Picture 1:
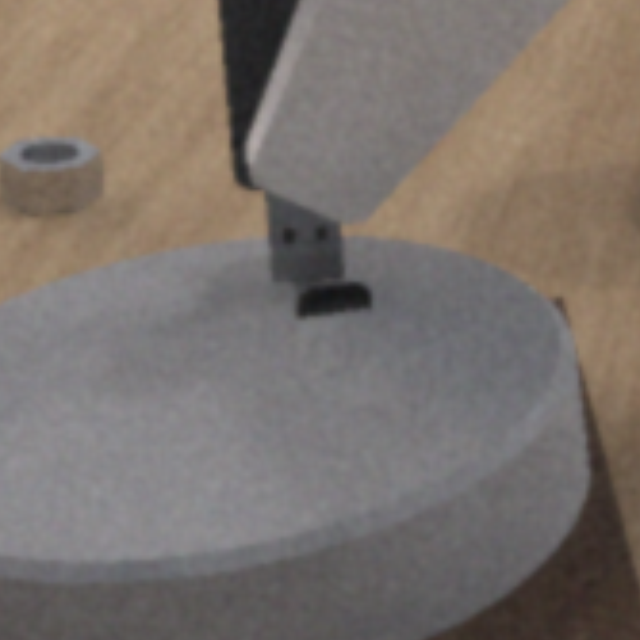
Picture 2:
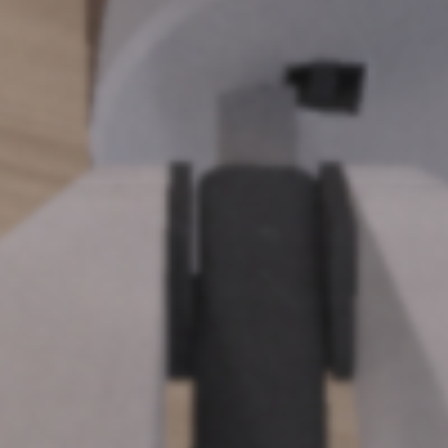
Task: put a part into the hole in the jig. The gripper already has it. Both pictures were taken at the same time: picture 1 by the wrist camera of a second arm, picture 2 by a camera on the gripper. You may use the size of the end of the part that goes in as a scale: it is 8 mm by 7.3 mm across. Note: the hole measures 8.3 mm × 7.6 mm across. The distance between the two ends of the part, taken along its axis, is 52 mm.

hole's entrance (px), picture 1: [334, 299]
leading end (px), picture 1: [306, 267]
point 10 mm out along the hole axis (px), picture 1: [320, 216]
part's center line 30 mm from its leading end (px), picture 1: [287, 13]
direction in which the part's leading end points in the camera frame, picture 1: [0.06, 0.87, 0.48]
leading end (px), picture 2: [255, 112]
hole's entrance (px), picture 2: [324, 87]
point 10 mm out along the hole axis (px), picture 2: [321, 174]
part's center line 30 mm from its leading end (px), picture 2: [257, 383]
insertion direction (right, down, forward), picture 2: [0.07, -0.78, 0.63]
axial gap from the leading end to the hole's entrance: 2 mm
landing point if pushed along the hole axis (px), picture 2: [256, 98]
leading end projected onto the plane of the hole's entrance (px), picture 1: [309, 280]

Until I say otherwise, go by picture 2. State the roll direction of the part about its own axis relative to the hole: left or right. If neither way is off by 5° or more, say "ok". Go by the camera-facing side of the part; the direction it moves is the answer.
ok

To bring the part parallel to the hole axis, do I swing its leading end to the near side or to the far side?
near side

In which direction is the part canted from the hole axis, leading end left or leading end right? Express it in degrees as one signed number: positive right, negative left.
-3

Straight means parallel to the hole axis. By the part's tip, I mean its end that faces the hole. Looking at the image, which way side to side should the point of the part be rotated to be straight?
Right

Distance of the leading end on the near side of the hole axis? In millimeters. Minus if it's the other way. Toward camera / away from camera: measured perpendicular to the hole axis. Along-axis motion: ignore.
-2

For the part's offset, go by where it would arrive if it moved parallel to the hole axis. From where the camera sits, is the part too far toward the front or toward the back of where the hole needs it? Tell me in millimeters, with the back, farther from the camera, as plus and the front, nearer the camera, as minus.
+2 mm

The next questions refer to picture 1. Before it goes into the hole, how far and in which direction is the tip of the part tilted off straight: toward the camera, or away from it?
3° away from the camera

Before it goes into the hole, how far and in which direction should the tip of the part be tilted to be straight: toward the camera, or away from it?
3° toward the camera
